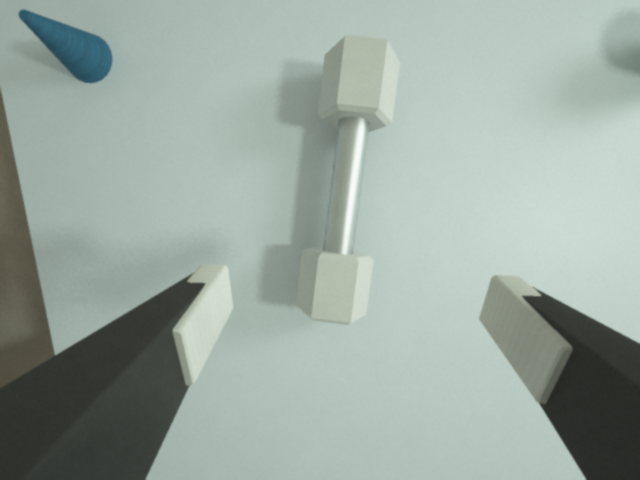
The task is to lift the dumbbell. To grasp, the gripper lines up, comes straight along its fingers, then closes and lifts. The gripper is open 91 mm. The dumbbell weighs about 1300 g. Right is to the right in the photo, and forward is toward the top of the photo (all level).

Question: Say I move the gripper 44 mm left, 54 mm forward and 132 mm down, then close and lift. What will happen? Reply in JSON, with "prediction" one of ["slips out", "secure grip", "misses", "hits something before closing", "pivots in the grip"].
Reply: {"prediction": "hits something before closing"}

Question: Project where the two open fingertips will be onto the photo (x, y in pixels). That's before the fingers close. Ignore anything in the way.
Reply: (232, 183) and (344, 186)

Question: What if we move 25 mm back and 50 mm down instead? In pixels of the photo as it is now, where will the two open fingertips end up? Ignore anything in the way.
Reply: (263, 310) and (432, 317)

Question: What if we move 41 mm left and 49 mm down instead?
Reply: (188, 265) and (356, 272)

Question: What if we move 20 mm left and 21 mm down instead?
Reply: (202, 276) and (411, 284)

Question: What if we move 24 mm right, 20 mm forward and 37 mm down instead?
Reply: (305, 229) and (495, 235)
